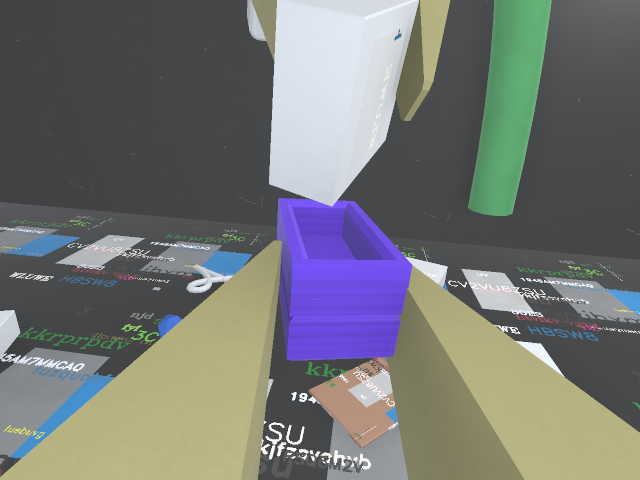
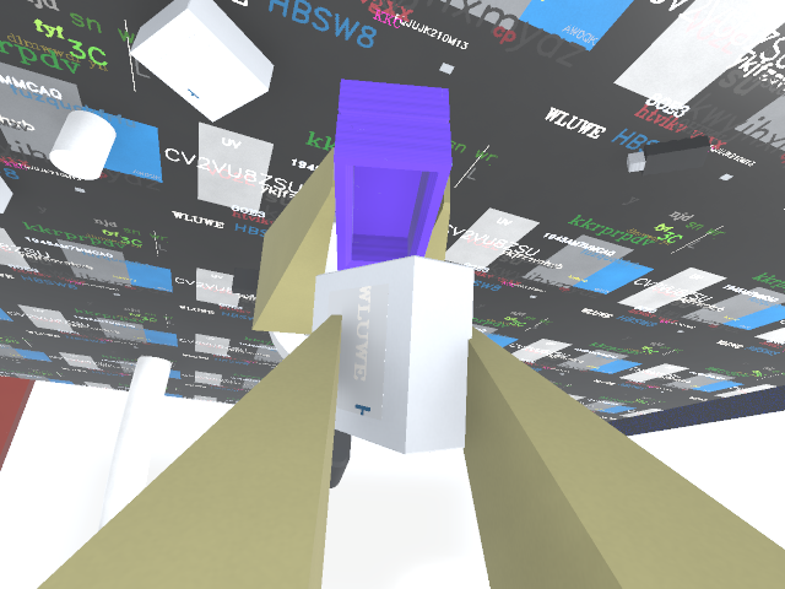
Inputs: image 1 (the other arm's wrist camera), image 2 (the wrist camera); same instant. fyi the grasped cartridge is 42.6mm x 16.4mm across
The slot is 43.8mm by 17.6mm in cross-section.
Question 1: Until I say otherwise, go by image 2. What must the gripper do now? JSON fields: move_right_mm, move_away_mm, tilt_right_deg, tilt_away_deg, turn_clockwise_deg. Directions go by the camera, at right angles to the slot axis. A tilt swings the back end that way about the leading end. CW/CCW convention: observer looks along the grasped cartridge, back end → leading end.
{"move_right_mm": -0.8, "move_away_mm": 5.9, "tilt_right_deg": 2, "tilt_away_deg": -19, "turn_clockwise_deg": -31}
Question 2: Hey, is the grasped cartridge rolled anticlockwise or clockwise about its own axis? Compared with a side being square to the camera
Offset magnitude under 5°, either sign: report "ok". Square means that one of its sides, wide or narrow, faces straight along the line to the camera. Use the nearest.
clockwise
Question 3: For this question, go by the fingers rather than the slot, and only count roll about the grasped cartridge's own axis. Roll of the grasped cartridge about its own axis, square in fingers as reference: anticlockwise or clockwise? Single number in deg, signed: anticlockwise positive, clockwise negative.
-31
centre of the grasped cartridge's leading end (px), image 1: (334, 160)
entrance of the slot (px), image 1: (331, 224)
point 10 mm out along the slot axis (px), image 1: (334, 188)
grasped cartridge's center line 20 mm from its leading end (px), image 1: (347, 85)
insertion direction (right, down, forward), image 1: [-0.08, 0.93, 0.35]
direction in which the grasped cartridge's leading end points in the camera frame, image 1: [-0.12, 0.76, 0.64]
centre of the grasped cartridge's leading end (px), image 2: (386, 271)
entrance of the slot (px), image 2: (384, 227)
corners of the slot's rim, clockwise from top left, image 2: (352, 170), (430, 176), (407, 268), (350, 264)
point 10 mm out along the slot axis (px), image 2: (383, 259)
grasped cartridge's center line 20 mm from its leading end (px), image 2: (381, 354)
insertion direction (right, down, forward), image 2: [0.02, -0.90, 0.43]
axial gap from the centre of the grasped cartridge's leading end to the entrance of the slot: 16 mm
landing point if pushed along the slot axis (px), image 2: (388, 214)
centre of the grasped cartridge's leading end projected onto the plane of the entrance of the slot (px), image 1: (329, 217)
